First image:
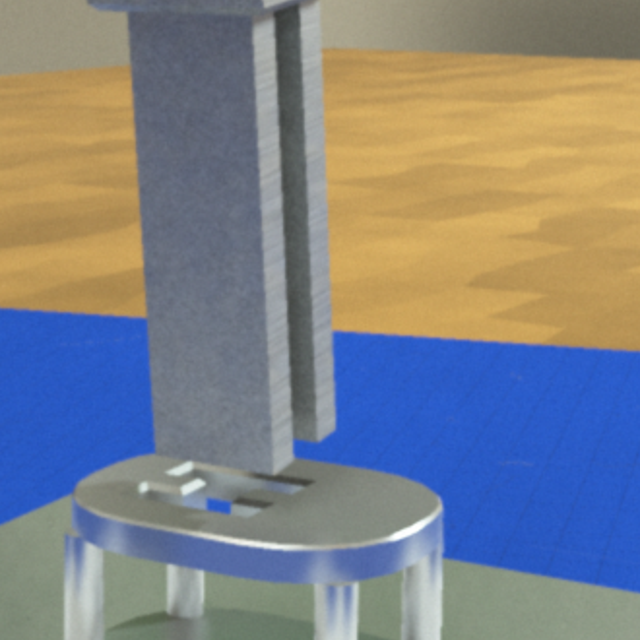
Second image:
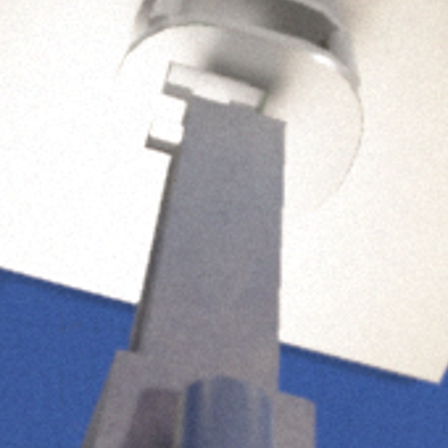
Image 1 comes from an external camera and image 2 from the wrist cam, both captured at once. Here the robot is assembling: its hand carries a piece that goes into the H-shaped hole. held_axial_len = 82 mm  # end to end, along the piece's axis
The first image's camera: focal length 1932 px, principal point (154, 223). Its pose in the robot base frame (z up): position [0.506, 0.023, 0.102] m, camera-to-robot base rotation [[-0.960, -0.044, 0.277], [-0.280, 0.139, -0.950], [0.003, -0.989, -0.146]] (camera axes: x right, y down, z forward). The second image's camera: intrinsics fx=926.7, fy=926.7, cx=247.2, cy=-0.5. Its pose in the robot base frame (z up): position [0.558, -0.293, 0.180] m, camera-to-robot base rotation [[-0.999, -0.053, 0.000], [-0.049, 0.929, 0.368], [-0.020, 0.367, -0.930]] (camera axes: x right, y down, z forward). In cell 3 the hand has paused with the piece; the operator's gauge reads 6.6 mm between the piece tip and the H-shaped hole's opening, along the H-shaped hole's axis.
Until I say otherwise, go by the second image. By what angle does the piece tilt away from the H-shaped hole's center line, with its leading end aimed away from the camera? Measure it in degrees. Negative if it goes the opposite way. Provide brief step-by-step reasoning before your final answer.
Leading end at (225, 144)
30 mm back along its center line: (209, 270)
If it were straight, that would be at (216, 251)
The difference has a component of 21.0 px away from the camera
At about 5.67 px/mm, that's 21.0 / 5.67 = 3.7 mm
Its rear end leans asin(3.7 / 30) = 7° that way, so its leading end points toward the camera
=> -7
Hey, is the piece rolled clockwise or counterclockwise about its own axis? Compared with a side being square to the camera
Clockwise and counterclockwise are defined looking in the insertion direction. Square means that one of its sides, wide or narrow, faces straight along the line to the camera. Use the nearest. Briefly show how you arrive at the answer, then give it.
Across its leading end, its midline runs from (178, 131) to (270, 158)
Square to the camera, that would run from (177, 138) to (273, 150)
So it's rolled about 12° clockwise
=> clockwise
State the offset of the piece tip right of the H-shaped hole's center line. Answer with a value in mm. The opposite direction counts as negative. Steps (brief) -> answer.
Leading end at (225, 144), H-shaped hole at (205, 119)
Gap along the axis ≈ 6.6 mm
Pushed straight in, it lands at (226, 126)
Its miss has a component of 21.9 px right
Scale that way ≈ 5.52 px/mm
Offset = 21.9 / 5.52 = 4.0 mm
=> +4.0
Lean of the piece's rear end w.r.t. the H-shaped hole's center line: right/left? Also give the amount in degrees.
left, 1°
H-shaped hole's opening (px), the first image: (218, 487)
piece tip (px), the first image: (246, 442)
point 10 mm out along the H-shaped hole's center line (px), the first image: (219, 411)
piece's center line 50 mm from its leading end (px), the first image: (226, 54)
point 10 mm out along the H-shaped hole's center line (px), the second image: (201, 148)
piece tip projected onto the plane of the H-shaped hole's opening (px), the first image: (246, 492)
